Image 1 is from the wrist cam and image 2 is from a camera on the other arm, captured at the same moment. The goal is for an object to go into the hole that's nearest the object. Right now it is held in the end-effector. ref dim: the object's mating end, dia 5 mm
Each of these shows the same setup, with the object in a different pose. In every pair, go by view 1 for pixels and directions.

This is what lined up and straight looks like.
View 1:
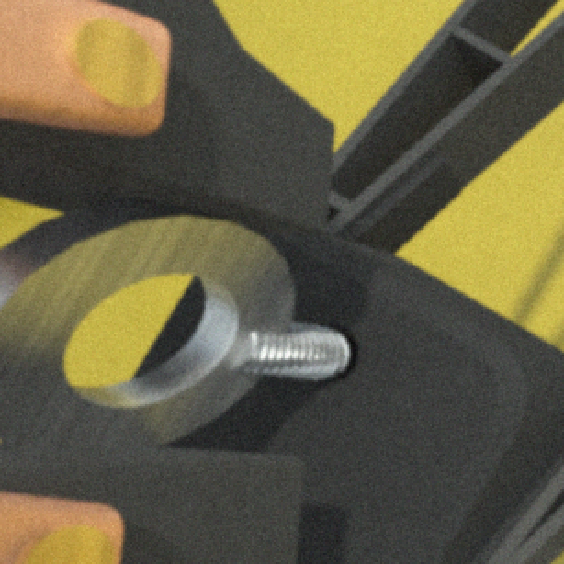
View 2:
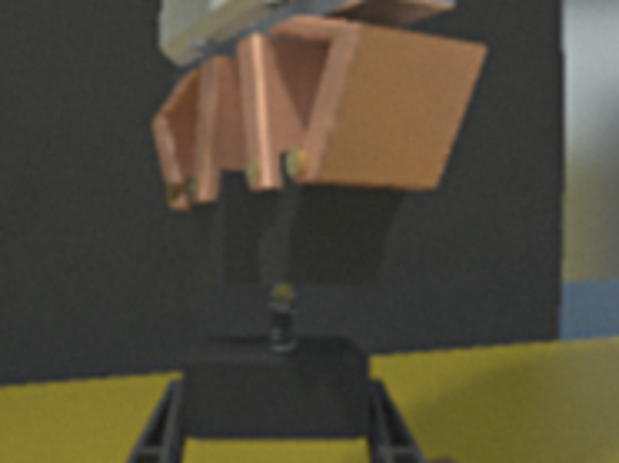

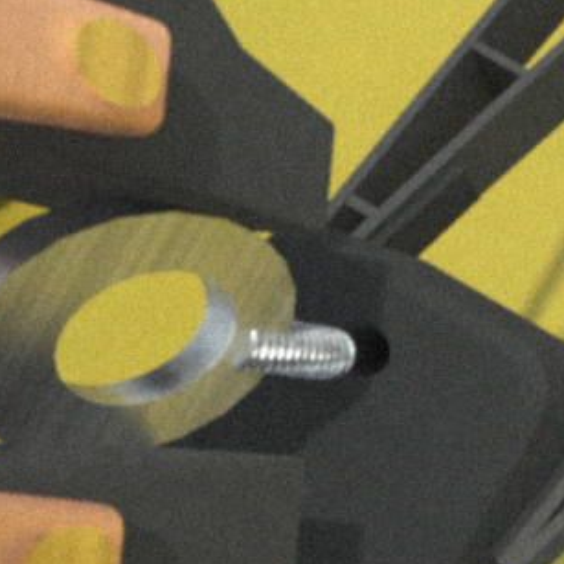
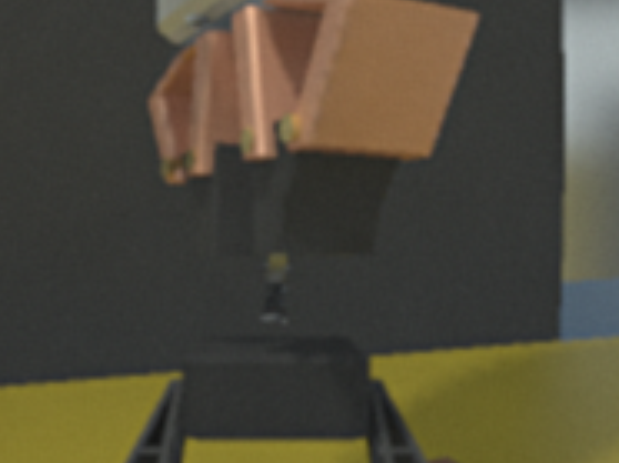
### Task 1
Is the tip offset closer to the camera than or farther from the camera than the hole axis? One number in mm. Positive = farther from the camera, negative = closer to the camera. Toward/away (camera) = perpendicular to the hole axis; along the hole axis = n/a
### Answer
-1.5

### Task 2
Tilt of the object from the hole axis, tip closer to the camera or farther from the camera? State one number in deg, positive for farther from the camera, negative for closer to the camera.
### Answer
-3

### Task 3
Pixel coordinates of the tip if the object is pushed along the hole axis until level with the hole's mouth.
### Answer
[374, 358]

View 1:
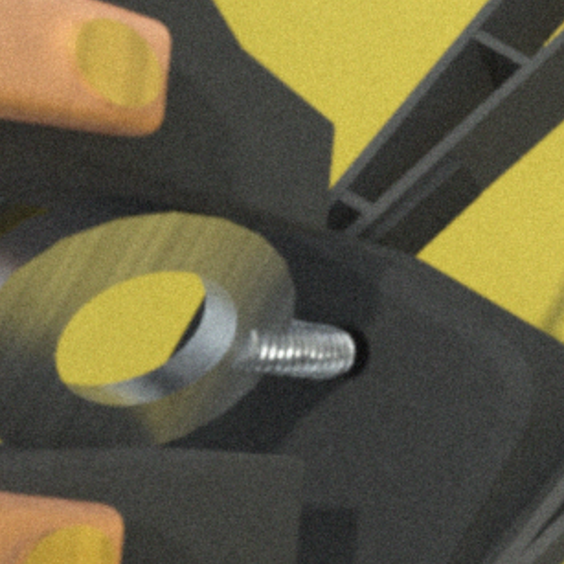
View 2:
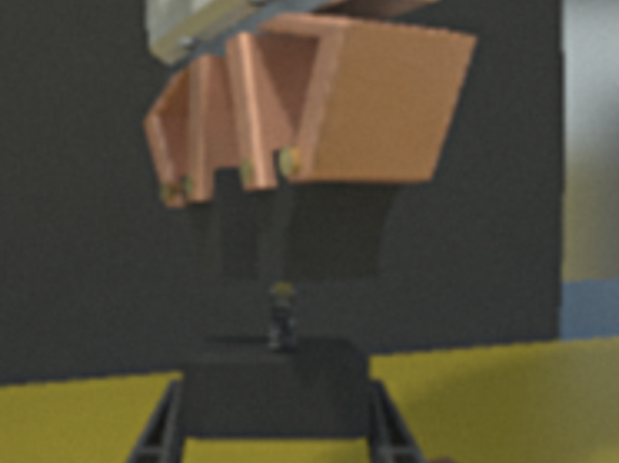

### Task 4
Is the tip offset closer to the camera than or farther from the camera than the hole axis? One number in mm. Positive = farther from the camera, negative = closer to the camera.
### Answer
-0.1

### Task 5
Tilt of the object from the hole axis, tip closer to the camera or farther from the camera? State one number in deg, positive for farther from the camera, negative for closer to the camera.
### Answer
0

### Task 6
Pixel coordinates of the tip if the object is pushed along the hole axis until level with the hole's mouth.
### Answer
[339, 353]
